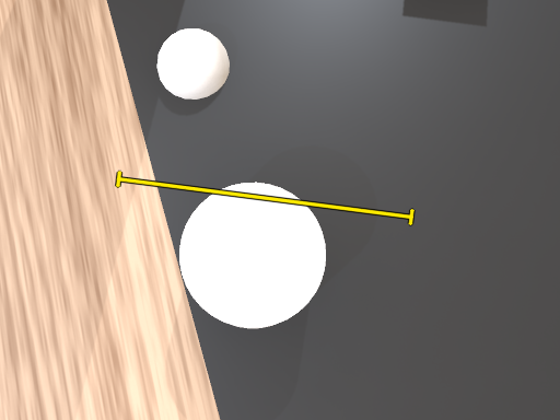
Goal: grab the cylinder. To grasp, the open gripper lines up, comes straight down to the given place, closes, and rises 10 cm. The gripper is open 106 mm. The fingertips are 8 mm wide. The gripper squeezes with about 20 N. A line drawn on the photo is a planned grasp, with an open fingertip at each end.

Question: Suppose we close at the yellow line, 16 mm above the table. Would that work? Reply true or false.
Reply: false
